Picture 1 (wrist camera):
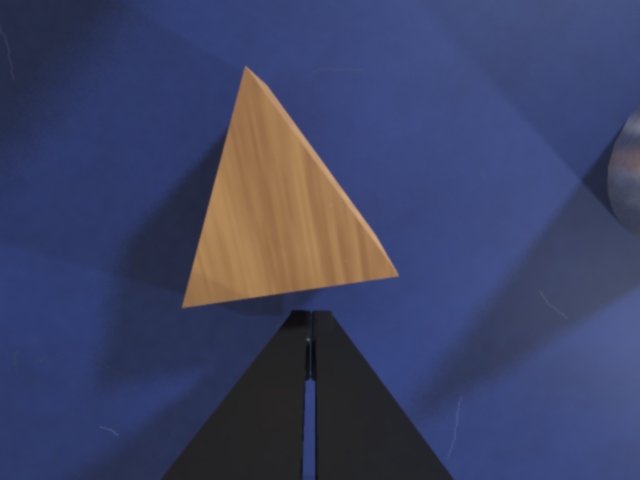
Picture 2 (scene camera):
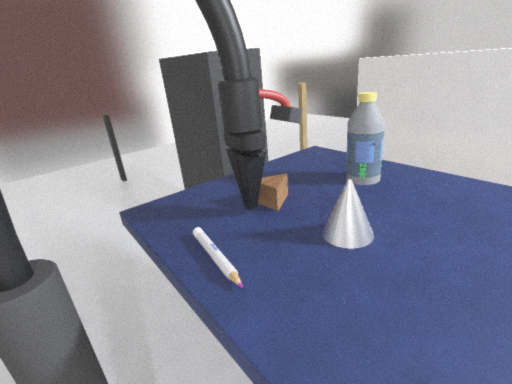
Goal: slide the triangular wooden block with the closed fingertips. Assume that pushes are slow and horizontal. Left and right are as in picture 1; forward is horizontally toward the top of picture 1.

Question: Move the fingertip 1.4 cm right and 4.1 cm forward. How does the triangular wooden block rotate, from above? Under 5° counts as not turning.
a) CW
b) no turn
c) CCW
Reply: c

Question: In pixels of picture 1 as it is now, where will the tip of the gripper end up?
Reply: (349, 229)

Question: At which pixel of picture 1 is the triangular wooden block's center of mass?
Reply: (282, 209)

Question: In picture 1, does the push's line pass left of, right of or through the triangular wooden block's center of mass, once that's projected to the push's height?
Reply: Right of it
